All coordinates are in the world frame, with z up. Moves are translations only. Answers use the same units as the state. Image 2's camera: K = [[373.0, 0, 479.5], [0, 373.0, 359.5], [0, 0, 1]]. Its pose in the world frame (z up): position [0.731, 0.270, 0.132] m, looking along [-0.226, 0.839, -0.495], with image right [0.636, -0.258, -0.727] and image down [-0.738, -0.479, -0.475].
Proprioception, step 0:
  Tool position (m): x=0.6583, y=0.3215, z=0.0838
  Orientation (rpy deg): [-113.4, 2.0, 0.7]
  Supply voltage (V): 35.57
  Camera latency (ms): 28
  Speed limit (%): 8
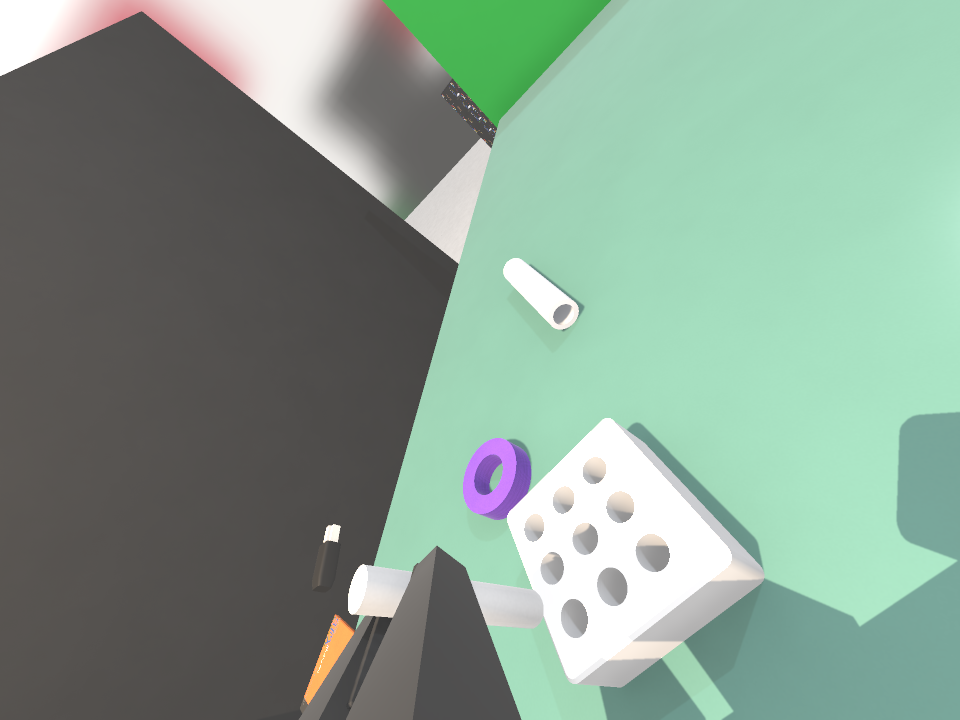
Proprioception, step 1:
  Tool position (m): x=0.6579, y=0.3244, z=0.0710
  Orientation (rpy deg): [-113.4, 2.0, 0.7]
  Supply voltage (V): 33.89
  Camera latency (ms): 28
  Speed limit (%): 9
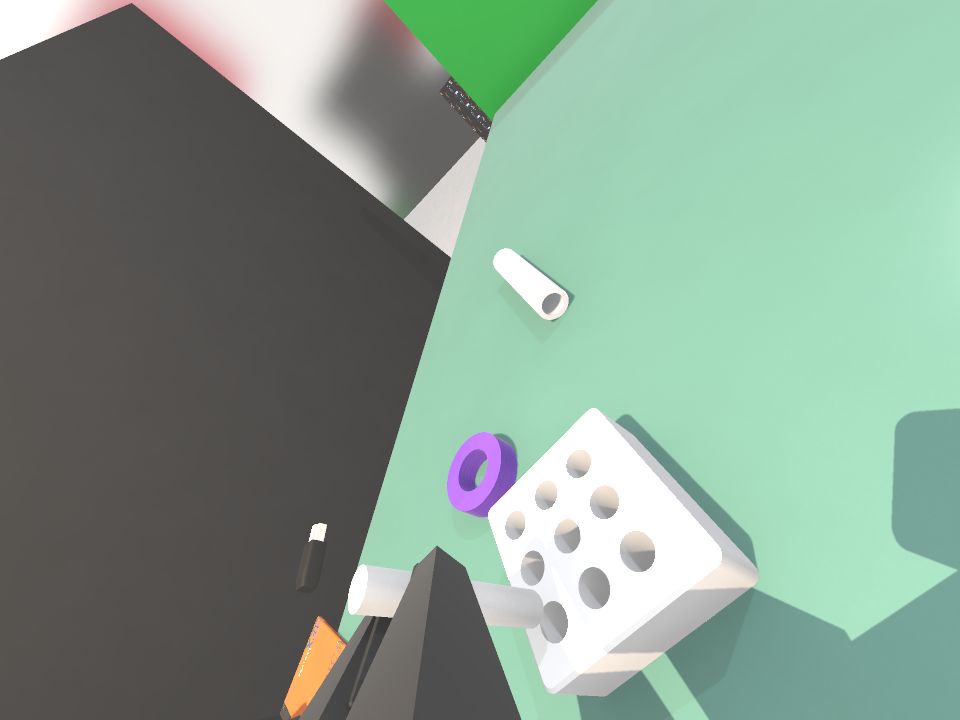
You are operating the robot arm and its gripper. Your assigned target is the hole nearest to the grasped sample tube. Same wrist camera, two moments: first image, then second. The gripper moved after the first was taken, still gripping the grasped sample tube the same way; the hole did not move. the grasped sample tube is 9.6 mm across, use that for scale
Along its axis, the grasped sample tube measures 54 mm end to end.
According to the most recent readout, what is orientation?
[-113.4, 2.0, 0.7]
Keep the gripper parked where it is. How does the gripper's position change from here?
x=0.0000, y=0.0000, z=0.0000
